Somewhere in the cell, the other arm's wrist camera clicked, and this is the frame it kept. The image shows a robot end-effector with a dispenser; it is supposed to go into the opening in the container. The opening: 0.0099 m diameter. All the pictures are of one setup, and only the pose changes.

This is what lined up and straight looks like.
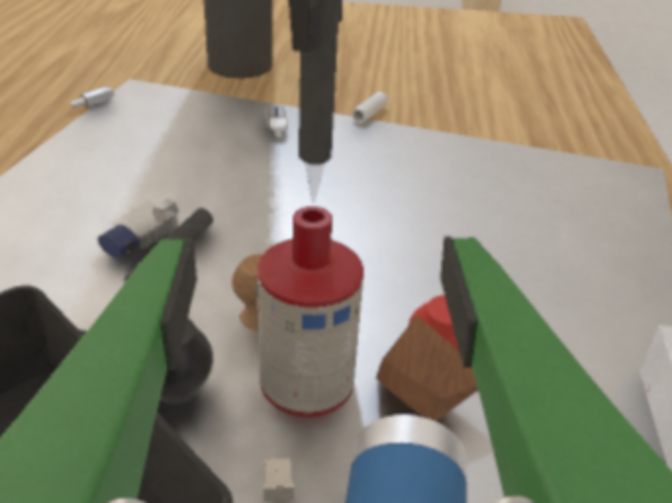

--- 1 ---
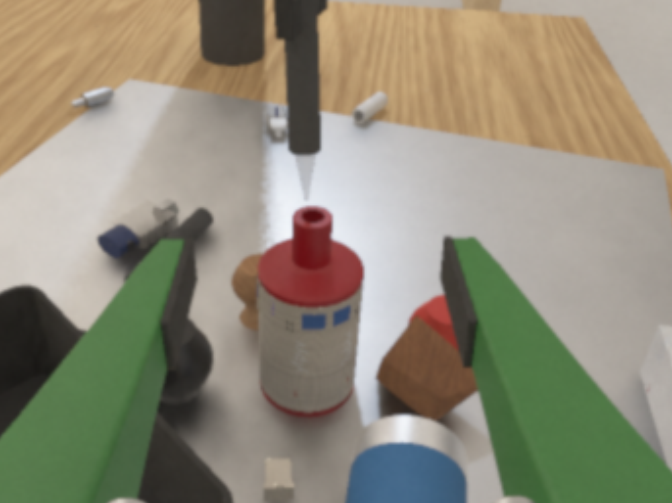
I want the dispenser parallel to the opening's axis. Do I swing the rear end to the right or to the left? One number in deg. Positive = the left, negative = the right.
-3
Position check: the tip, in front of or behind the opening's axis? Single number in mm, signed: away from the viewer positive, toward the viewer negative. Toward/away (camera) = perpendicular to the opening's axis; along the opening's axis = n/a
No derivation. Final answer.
4
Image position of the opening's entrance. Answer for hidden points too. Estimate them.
(312, 216)
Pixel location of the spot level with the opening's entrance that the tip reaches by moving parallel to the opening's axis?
(306, 209)
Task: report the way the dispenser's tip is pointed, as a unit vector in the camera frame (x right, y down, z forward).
[0.03, 0.95, 0.33]

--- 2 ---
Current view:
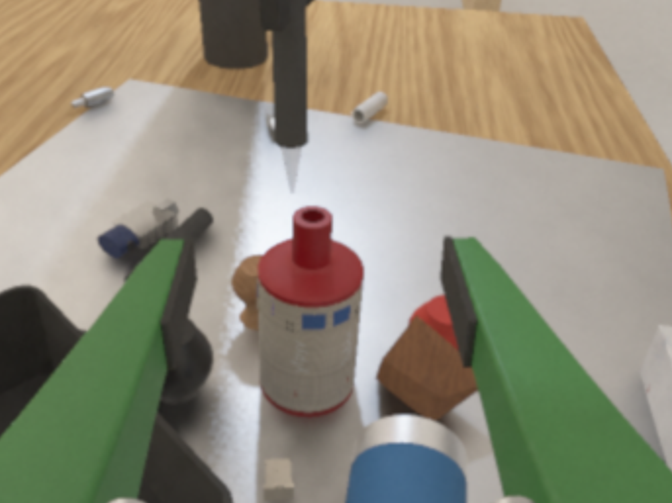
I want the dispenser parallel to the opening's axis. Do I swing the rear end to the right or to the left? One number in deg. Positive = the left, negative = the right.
-2
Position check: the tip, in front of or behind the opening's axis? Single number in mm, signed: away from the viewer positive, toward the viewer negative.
5
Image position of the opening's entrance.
(312, 216)
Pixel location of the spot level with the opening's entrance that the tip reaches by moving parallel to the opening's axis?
(292, 209)
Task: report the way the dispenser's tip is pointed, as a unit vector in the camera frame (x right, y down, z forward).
[0.01, 0.93, 0.38]

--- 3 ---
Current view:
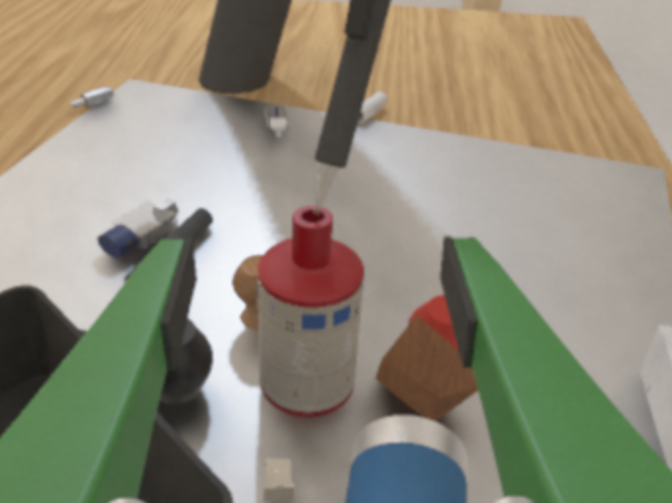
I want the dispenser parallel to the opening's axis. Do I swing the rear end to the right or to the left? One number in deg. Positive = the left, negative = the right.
13
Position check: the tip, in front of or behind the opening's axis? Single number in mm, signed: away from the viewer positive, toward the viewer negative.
-2
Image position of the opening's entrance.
(312, 216)
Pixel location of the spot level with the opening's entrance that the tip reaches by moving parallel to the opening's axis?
(316, 219)
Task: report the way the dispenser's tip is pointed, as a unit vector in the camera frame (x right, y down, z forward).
[-0.26, 0.96, 0.14]

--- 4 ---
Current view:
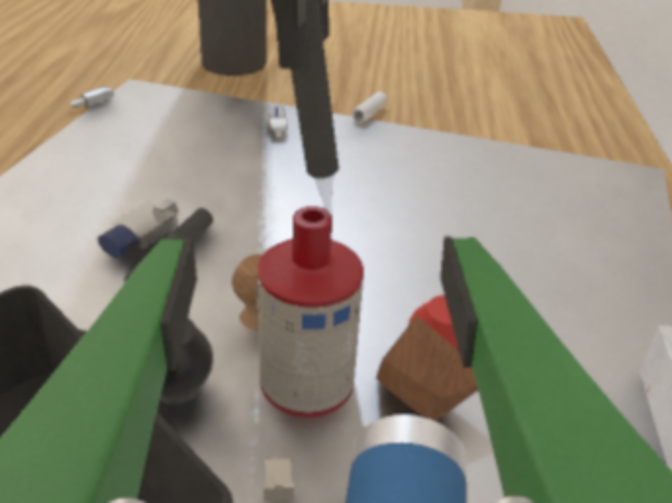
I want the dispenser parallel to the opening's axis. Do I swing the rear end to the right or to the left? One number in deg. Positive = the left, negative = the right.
-9
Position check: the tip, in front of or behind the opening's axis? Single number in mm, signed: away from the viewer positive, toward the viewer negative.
0
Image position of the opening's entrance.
(312, 216)
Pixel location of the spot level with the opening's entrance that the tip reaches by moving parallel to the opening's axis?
(329, 216)
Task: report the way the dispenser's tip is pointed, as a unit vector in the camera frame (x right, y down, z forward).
[0.13, 0.84, 0.53]

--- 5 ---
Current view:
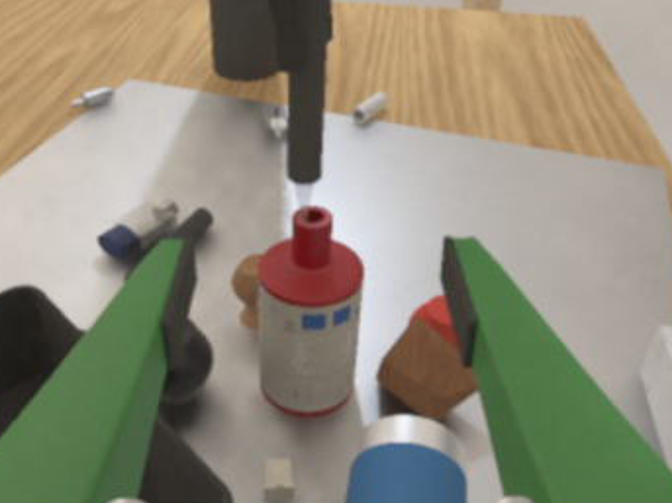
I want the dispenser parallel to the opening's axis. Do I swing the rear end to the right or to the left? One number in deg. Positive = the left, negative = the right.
0
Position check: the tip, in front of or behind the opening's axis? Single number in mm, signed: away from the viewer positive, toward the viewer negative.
-7
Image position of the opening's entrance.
(312, 216)
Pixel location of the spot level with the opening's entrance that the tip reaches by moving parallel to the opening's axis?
(303, 226)
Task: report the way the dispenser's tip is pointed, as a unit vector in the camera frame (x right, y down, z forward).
[-0.03, 0.82, 0.57]

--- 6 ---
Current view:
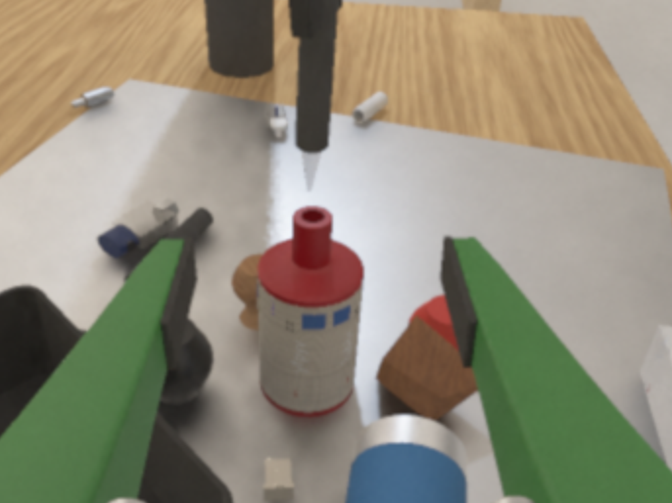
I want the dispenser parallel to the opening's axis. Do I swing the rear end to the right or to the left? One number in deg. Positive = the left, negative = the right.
1
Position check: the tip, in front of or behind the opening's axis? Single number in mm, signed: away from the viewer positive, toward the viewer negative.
2
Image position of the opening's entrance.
(312, 216)
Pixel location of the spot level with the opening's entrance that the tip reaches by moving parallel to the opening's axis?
(308, 213)
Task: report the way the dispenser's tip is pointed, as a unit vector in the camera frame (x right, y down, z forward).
[-0.05, 0.82, 0.57]

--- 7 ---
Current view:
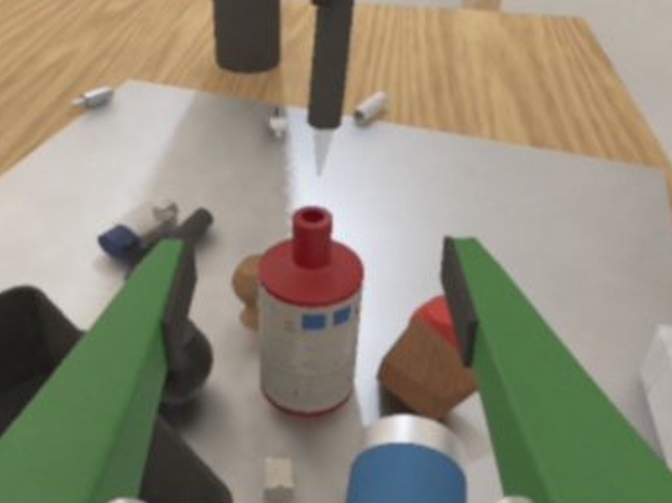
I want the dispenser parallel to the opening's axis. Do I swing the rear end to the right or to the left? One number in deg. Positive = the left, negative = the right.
3
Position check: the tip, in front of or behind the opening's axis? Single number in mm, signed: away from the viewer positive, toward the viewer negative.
-1
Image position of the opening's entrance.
(312, 216)
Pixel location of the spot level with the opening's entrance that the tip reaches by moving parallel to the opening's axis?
(317, 217)
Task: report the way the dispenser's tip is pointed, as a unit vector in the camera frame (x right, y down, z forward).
[-0.09, 0.89, 0.44]
